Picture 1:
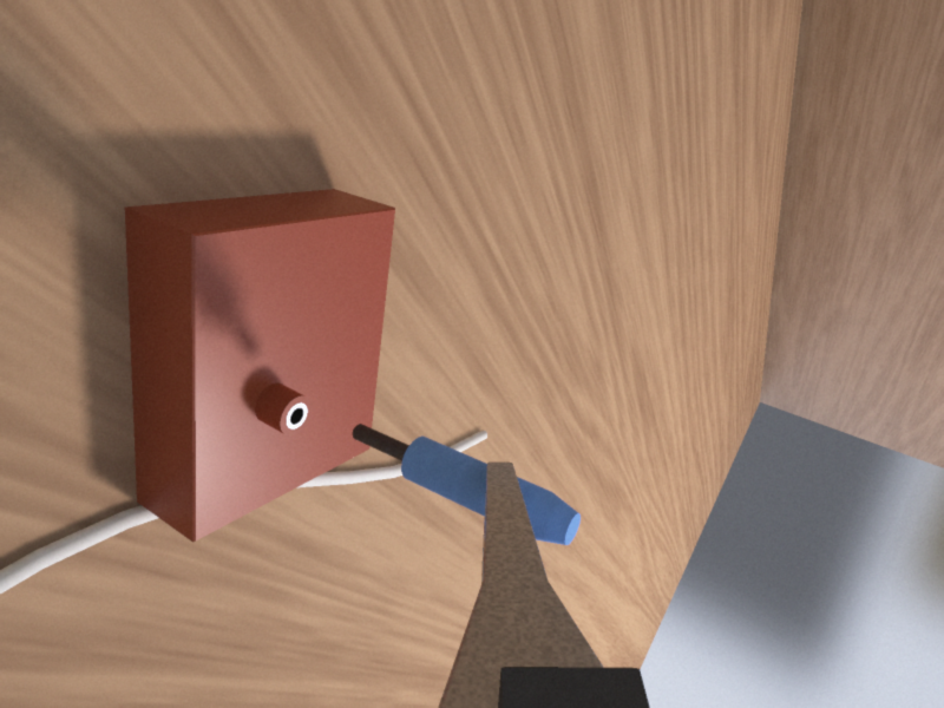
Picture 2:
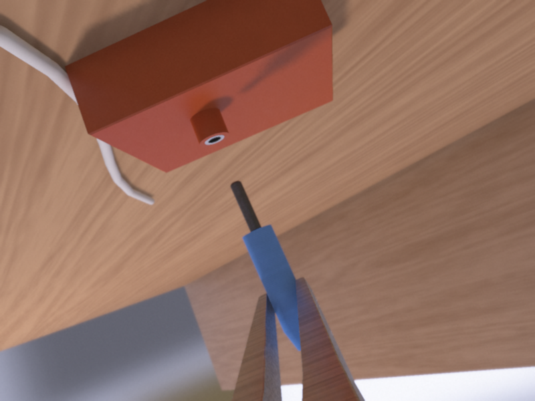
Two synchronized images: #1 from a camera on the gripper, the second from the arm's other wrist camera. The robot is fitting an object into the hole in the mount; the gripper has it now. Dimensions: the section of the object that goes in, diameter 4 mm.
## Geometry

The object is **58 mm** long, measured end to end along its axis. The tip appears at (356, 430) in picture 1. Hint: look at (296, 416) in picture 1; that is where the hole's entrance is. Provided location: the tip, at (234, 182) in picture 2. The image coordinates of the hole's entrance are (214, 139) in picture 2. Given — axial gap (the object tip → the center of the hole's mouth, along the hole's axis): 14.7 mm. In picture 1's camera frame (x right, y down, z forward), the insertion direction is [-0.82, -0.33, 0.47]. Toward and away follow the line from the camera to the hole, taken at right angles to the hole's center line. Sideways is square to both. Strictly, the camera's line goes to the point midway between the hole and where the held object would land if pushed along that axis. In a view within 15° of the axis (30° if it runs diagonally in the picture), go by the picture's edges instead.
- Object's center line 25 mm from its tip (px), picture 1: (440, 469)
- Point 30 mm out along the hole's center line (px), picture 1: (391, 466)
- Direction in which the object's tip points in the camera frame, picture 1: [-0.83, -0.29, 0.48]
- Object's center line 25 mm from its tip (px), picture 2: (265, 250)
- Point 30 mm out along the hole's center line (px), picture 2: (247, 223)
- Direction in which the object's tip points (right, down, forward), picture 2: [-0.41, -0.90, 0.16]
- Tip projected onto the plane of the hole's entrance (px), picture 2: (219, 143)
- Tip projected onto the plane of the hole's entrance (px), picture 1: (312, 408)

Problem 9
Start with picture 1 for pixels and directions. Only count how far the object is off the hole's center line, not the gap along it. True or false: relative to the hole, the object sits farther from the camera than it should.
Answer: True

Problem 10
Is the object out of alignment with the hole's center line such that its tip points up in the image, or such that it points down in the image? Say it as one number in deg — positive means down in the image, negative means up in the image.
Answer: +2.3

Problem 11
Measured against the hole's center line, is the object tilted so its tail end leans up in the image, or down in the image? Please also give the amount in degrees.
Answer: 2.3° up

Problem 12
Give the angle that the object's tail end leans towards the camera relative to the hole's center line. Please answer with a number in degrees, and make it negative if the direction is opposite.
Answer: +1.3

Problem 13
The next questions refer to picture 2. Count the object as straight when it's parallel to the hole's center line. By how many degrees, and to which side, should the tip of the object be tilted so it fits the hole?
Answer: 2.6° to the right

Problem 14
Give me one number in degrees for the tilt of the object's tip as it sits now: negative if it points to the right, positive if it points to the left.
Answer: +2.6°
